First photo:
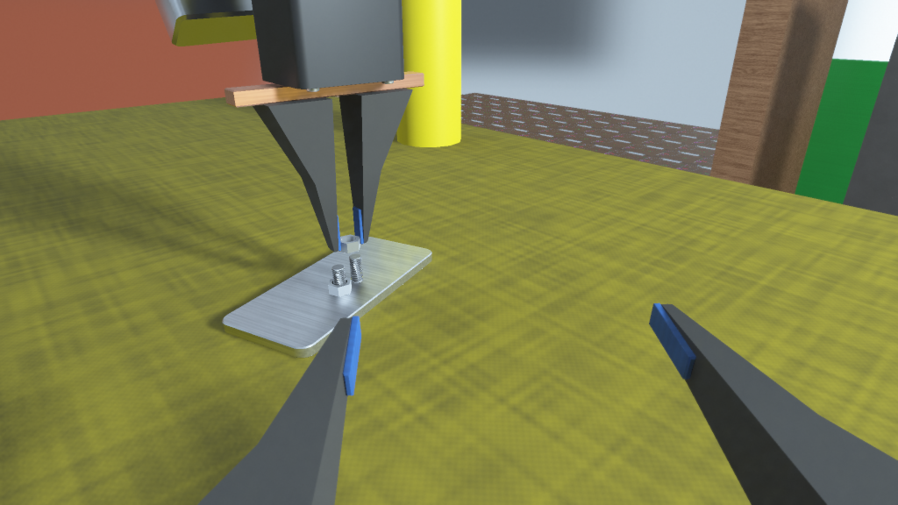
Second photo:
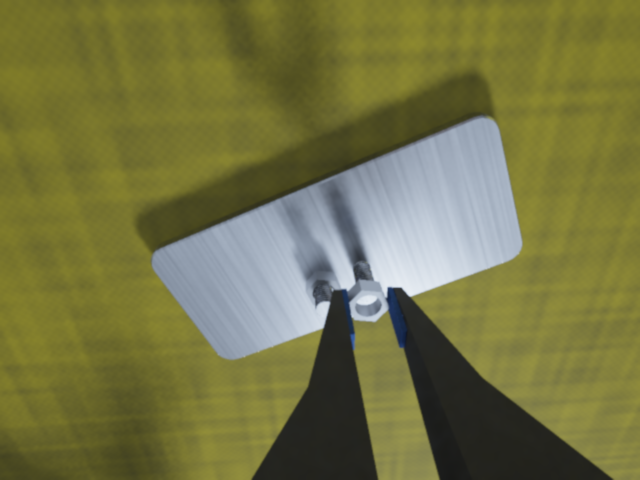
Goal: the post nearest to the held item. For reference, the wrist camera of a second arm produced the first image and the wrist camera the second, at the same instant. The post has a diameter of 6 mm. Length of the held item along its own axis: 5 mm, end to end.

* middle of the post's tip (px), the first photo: (355,256)
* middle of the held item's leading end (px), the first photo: (349,249)
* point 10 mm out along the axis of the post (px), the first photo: (353,236)
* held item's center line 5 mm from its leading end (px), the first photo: (348,239)
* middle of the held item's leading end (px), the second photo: (365,294)
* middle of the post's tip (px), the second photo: (368,293)
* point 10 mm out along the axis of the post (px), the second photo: (374,317)
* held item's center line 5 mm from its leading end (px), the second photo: (368,306)
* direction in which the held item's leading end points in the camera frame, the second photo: [-0.06, -0.50, 0.87]
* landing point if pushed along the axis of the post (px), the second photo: (363,287)
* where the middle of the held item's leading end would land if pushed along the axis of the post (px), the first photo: (350,255)
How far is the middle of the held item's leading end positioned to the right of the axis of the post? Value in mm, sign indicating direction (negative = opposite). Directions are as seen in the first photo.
-2.3
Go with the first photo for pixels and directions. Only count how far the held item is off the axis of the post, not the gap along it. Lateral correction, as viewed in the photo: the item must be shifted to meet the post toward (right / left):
Right
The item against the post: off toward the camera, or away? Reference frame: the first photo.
away
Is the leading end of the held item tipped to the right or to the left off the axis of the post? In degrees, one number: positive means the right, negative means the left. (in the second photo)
0
